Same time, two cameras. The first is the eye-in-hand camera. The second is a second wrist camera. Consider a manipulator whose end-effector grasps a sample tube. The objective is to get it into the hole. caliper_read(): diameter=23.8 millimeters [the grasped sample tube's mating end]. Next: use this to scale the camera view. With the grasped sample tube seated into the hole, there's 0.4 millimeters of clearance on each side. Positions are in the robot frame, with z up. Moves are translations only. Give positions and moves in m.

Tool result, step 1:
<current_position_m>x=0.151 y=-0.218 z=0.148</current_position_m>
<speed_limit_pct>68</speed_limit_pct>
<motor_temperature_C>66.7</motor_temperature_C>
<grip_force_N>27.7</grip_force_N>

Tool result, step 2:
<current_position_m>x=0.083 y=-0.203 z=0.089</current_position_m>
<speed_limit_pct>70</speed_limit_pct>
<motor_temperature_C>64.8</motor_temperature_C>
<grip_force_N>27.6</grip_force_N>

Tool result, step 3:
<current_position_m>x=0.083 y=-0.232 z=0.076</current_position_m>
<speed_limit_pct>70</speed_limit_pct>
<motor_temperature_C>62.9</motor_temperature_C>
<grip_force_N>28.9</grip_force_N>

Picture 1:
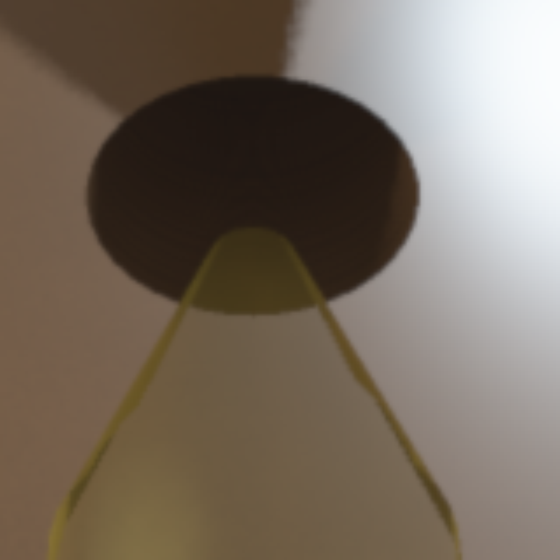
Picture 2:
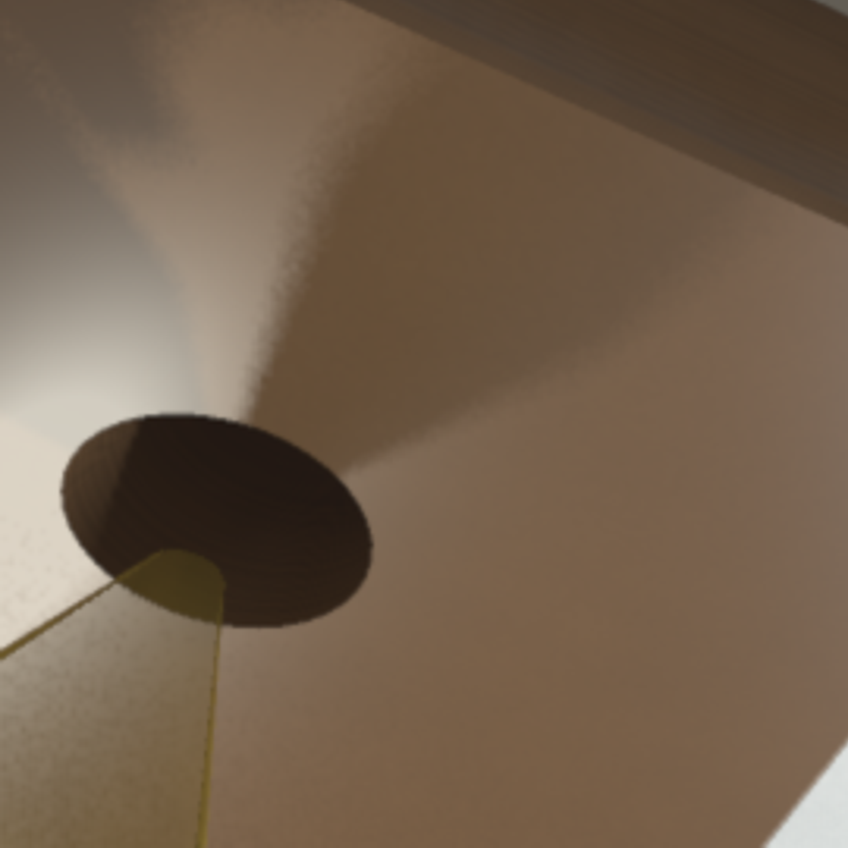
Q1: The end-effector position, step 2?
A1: x=0.083 y=-0.203 z=0.089
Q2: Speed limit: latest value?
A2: 70%
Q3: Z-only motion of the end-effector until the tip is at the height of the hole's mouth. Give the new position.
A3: x=0.083 y=-0.232 z=0.071
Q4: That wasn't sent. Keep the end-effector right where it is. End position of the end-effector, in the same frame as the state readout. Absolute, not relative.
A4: x=0.083 y=-0.232 z=0.076
